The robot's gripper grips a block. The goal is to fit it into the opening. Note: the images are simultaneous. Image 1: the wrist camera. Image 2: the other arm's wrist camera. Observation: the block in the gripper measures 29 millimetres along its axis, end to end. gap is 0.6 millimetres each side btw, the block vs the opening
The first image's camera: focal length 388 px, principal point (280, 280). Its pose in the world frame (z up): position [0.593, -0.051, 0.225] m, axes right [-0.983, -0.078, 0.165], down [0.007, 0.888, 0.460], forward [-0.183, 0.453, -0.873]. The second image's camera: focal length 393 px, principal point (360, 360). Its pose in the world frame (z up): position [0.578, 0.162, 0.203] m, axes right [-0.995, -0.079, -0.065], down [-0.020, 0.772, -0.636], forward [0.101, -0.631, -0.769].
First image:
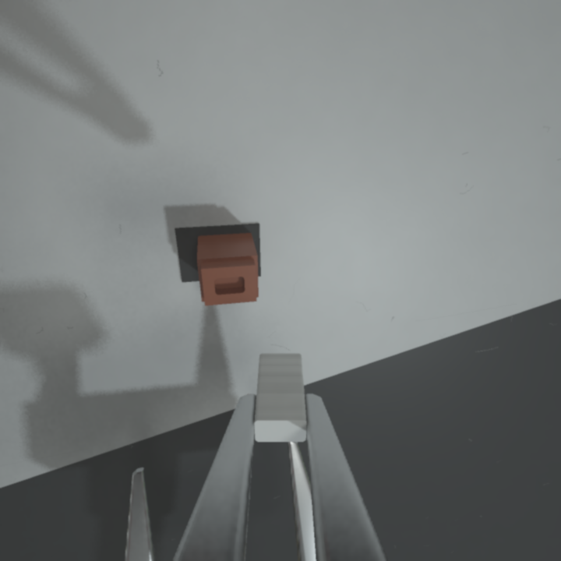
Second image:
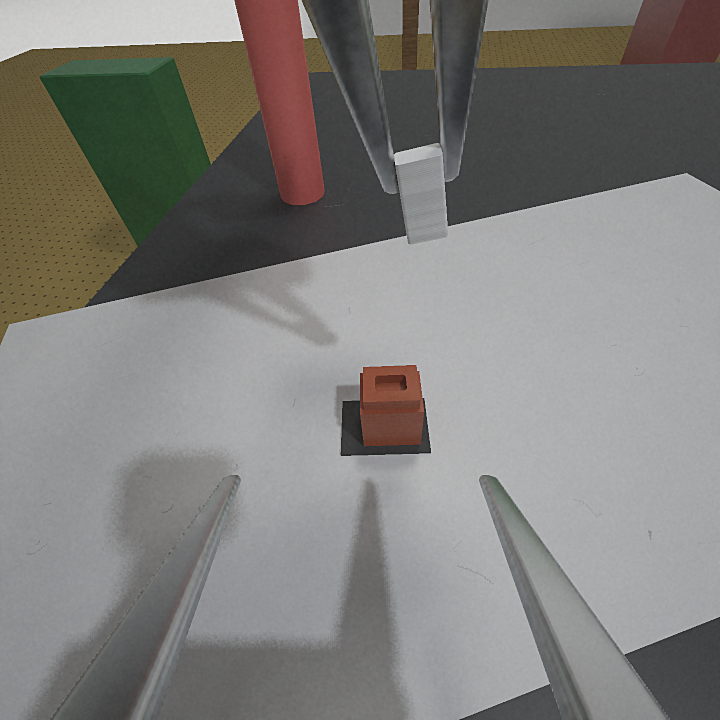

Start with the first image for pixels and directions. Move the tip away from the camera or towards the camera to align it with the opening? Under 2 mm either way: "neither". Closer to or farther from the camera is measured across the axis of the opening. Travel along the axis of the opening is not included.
away
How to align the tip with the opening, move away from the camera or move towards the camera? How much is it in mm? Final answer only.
away, 8.2 mm
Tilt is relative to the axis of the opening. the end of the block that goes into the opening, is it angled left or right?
right
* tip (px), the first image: (280, 362)
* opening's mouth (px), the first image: (229, 285)
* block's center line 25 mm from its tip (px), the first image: (280, 420)
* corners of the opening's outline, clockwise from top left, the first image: (213, 278), (244, 276), (245, 292), (215, 295)
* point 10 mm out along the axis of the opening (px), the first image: (230, 295)
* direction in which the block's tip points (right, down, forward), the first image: [0.00, -0.47, 0.88]
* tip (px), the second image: (427, 234)
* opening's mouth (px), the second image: (390, 382)
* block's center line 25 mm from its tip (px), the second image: (419, 166)
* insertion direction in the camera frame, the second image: [0.07, 0.64, 0.77]
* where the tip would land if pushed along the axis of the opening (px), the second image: (417, 366)
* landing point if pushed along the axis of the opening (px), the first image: (255, 267)
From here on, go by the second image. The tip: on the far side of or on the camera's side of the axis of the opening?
far side
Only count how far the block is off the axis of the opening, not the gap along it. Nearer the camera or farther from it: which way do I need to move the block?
Nearer the camera.
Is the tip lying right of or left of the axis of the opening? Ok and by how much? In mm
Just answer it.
right, 13.0 mm
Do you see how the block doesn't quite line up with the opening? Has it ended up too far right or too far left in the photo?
It's ended up too far right.
